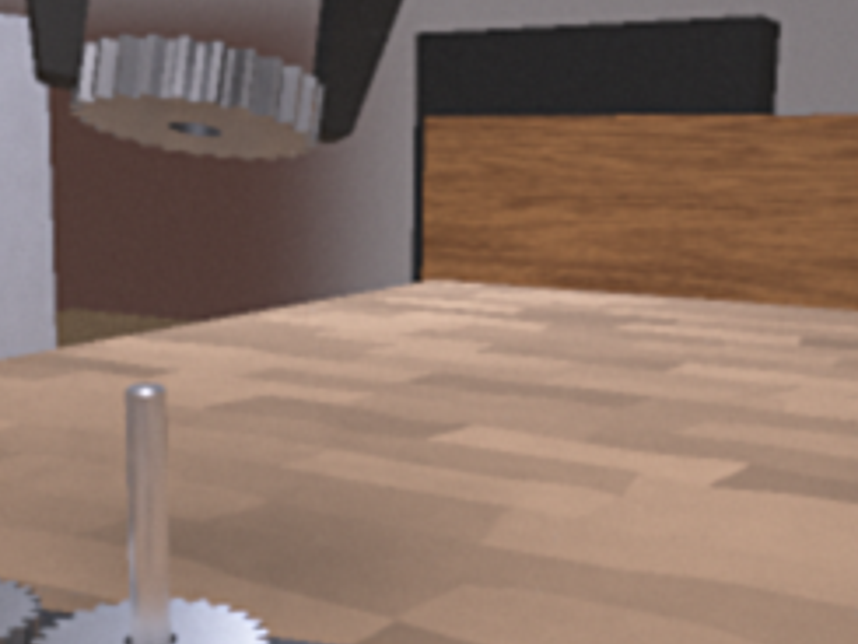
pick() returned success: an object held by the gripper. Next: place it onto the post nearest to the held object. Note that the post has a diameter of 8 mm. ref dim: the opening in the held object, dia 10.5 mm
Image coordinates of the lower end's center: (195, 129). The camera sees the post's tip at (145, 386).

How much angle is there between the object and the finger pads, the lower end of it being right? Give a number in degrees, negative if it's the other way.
0.0
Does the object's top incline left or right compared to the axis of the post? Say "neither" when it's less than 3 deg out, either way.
Right
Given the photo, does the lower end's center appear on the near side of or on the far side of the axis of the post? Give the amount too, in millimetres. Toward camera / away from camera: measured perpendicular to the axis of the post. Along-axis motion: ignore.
Unclear from this view: probably between 0 mm and 15 mm to the far side. I'd look again from closer, or from another side.
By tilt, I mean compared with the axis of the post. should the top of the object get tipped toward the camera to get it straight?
yes
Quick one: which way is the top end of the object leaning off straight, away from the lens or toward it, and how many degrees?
Away from the lens, 12.0°
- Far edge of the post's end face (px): (146, 383)
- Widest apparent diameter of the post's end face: 36 px
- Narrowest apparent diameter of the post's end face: 7 px
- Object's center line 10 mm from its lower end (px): (201, 77)
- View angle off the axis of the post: 79.1 deg
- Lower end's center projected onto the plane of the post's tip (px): (198, 382)
